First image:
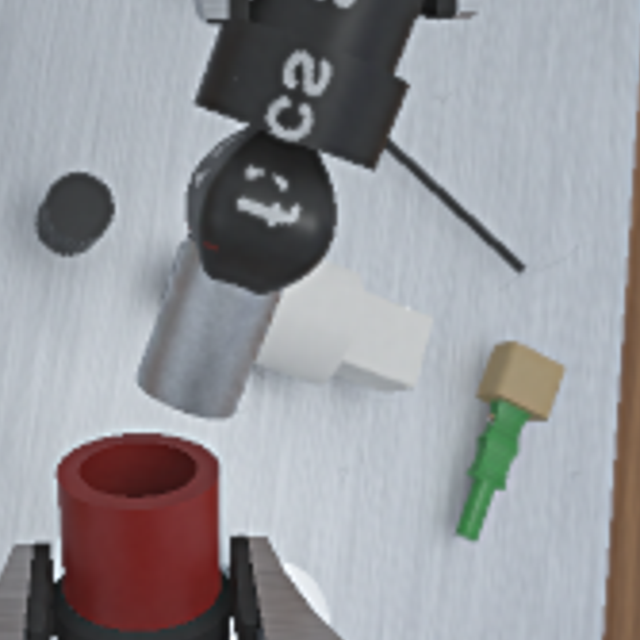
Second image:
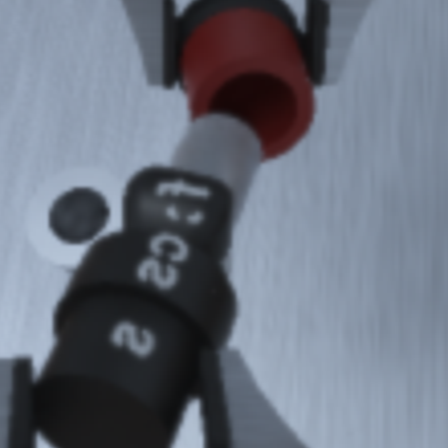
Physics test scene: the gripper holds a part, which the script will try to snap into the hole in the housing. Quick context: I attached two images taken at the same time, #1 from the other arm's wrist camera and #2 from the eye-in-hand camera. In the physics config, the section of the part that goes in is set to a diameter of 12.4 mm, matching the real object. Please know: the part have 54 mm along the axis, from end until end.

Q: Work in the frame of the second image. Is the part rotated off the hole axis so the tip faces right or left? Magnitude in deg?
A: 22° right
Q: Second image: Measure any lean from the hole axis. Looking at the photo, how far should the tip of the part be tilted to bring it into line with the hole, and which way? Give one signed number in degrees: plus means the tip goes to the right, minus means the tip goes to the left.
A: -22°
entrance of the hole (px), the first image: (138, 468)
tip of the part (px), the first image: (184, 397)
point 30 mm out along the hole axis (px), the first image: (130, 221)
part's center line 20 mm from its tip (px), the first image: (245, 237)
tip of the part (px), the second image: (222, 147)
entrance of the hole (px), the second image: (252, 111)
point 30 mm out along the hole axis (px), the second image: (283, 228)
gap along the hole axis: 8.6 mm
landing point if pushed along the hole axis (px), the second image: (216, 117)
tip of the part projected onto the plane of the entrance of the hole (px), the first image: (184, 463)
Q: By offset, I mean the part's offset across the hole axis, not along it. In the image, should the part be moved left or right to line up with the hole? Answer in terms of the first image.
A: Left
